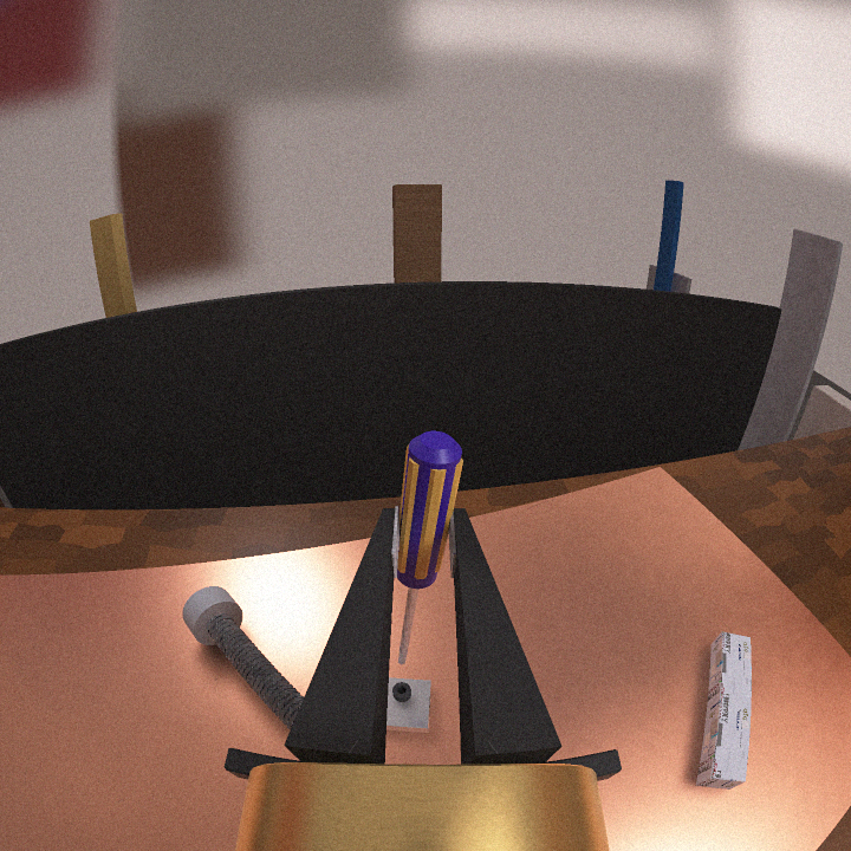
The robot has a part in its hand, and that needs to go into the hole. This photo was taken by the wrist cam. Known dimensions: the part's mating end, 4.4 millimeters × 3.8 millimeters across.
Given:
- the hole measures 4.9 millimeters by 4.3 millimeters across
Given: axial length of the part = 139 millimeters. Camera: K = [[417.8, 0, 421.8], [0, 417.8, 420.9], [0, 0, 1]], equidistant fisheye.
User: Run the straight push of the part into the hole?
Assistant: Not yet. Swing the part's back end 6 deg to the left, pivoting on its leading end. Roll it 3 deg clockwise, as seen from its back end. Move the part 1.4 mm to the left and 7.2 mm nearer to the camera. Then guide it straight in.
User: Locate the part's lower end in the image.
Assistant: (401, 661)
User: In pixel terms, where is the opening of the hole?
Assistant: (401, 690)
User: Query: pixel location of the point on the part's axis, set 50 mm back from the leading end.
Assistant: (410, 610)
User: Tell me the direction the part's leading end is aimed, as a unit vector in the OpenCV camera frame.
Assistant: [-0.11, 0.86, 0.49]
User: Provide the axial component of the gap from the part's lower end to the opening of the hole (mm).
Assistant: 23.0 mm
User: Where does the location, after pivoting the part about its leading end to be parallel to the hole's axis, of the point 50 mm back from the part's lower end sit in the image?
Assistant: (397, 610)
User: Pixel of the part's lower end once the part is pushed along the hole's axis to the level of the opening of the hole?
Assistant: (403, 679)
